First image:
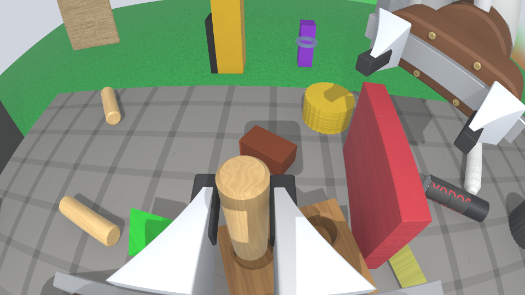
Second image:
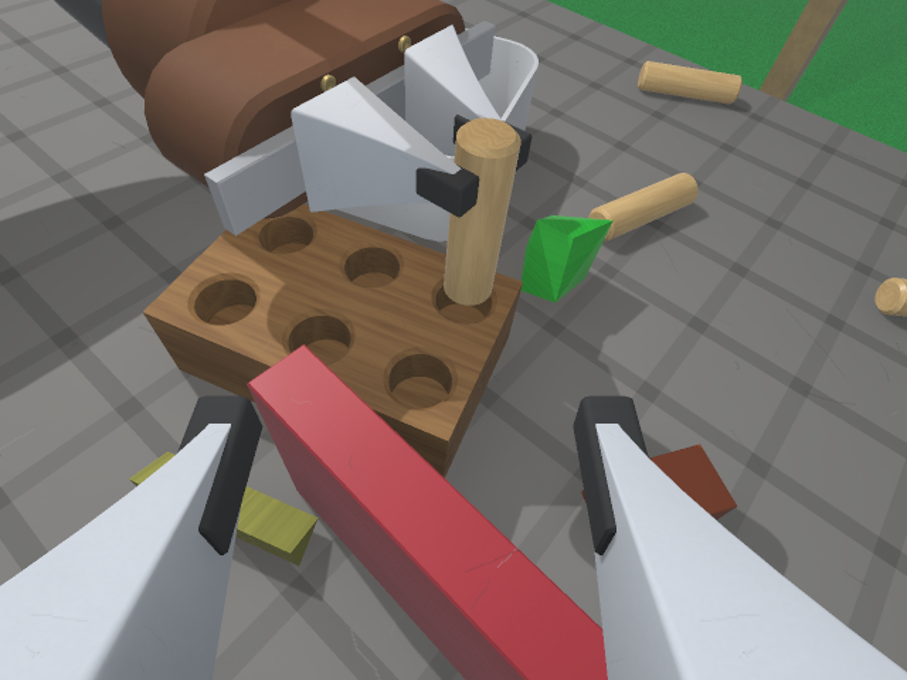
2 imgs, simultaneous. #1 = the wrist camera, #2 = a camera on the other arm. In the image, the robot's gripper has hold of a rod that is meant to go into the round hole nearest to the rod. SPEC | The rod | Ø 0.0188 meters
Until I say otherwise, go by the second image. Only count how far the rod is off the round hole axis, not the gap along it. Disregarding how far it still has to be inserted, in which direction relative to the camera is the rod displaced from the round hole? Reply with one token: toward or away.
away

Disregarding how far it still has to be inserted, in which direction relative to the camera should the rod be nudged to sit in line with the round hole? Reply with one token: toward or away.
toward

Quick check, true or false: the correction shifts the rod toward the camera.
True
